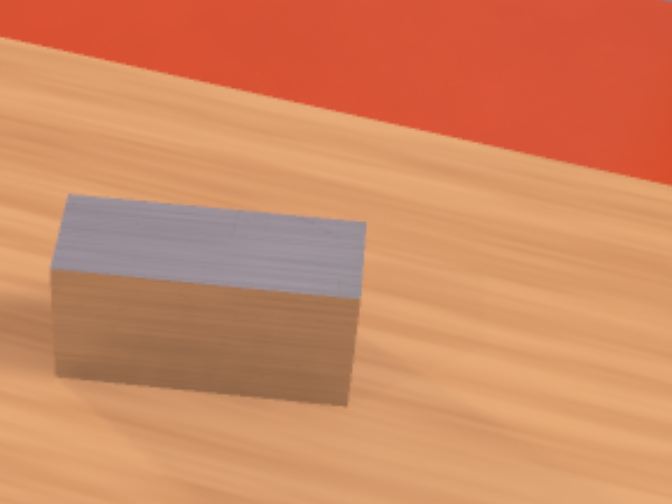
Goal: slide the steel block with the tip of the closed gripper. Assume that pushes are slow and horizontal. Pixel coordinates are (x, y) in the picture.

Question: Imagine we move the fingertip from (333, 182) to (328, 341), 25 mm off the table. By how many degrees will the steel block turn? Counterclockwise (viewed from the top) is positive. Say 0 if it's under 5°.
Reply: -43
